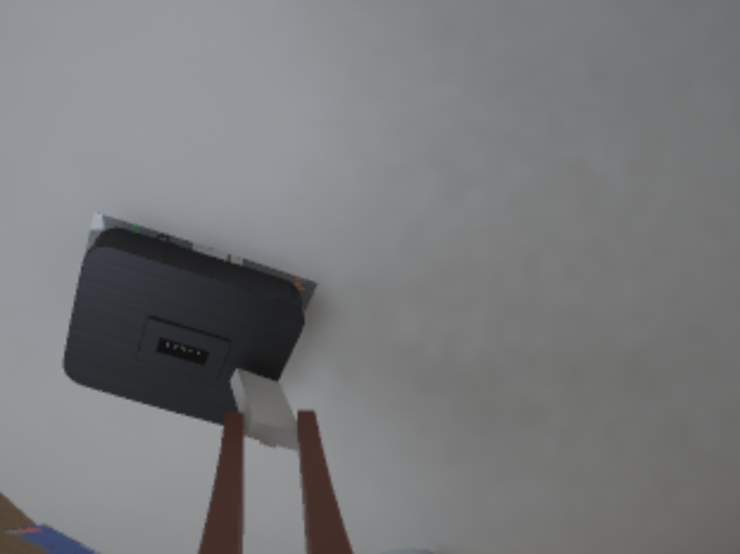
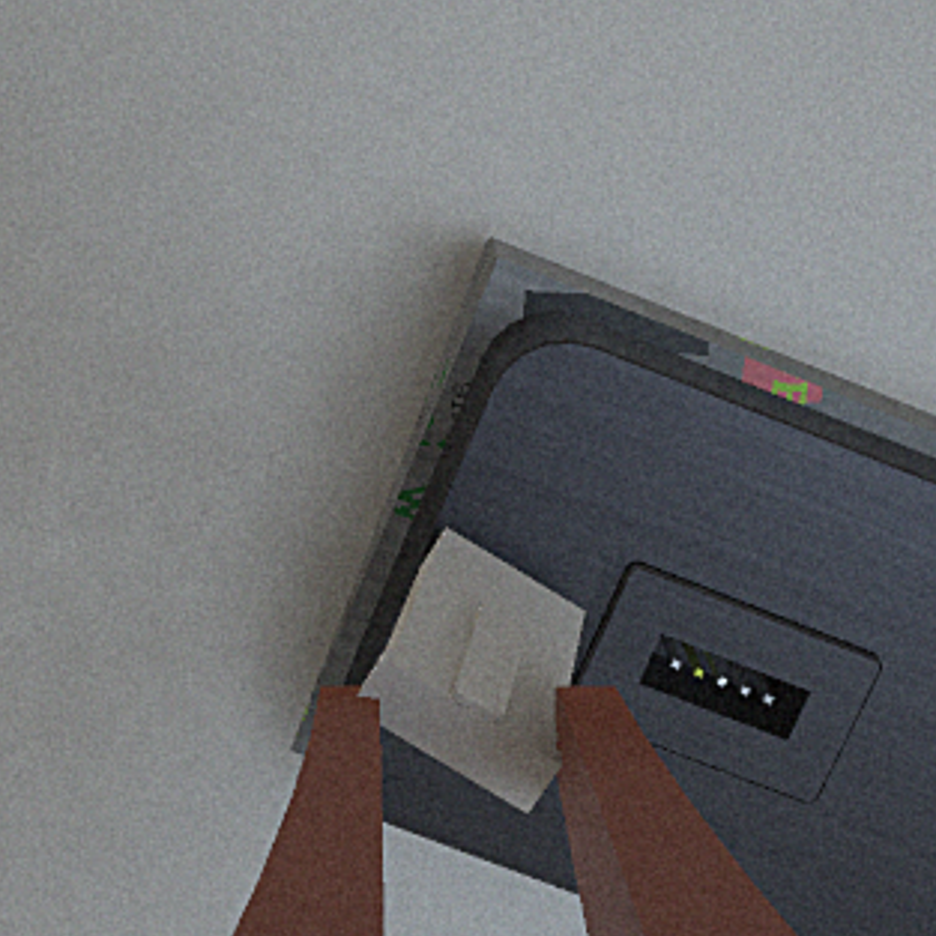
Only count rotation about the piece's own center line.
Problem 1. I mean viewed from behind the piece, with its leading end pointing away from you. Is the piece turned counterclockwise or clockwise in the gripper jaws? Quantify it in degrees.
Clockwise, 29°
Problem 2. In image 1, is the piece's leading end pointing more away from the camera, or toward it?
Away
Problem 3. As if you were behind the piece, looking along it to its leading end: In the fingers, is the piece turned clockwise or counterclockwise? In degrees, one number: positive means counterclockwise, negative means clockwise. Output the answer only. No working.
-29
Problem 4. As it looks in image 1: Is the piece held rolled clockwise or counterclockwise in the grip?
Clockwise
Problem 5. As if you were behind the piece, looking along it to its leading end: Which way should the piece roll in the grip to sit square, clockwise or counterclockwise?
Counterclockwise
